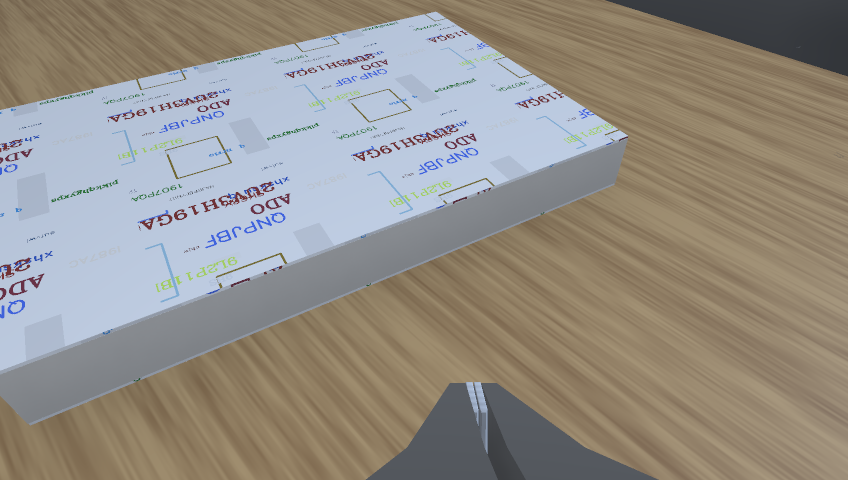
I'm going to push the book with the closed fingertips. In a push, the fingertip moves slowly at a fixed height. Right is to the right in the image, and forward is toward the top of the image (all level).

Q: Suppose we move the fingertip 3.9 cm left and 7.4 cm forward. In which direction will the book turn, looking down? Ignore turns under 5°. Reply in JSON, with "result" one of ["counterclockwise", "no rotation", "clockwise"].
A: {"result": "no rotation"}

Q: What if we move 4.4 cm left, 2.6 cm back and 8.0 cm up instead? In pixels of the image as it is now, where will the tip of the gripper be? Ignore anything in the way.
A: (31, 192)

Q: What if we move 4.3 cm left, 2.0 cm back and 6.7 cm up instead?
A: (125, 248)

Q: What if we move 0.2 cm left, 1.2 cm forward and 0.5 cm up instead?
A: (460, 343)
